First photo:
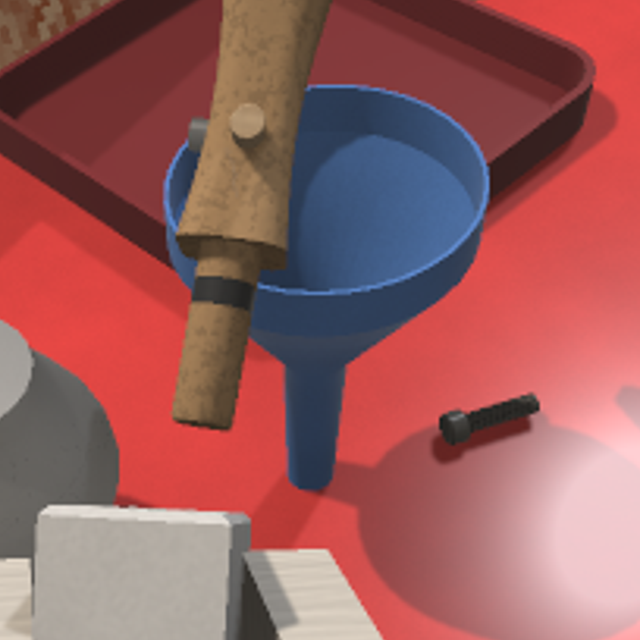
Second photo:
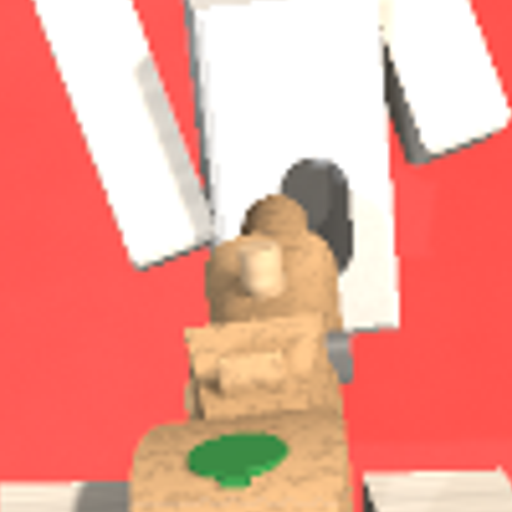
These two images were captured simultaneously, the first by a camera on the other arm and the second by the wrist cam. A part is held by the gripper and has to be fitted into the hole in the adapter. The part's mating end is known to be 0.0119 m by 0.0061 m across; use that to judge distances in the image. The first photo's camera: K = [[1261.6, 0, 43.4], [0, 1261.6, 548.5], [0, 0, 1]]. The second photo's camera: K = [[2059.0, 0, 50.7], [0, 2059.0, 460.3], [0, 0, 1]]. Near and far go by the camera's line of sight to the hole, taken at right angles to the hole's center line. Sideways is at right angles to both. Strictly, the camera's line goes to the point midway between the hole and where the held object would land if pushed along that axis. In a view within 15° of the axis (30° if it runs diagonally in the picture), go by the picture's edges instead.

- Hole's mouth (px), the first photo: (152, 508)
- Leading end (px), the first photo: (201, 425)
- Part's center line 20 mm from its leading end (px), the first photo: (235, 232)
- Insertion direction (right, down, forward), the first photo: [-0.05, 1.00, 0.04]
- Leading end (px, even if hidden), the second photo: (278, 254)
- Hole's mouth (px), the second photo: (316, 220)
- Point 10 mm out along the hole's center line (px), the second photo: (329, 249)
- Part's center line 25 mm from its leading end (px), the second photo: (273, 345)
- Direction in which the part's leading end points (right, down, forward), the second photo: [0.12, -0.39, 0.91]
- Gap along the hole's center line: 9.0 mm
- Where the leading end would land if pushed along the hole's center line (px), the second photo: (268, 228)
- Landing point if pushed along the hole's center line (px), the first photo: (196, 511)
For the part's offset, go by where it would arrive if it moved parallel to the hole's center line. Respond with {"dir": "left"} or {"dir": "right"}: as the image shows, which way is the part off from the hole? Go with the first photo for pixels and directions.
{"dir": "right"}
